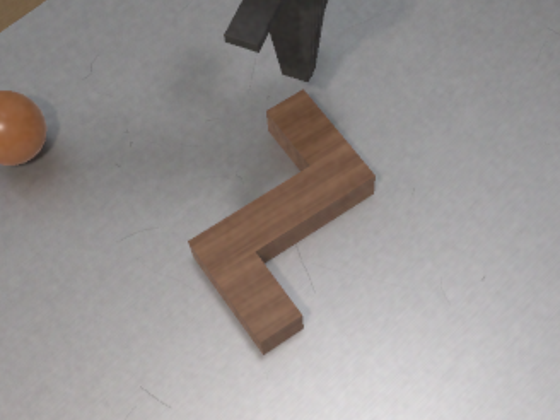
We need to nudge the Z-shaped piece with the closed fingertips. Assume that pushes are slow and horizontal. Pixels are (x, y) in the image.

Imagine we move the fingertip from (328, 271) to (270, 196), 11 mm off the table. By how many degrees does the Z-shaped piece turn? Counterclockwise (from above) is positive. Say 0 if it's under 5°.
0

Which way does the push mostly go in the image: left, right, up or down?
up
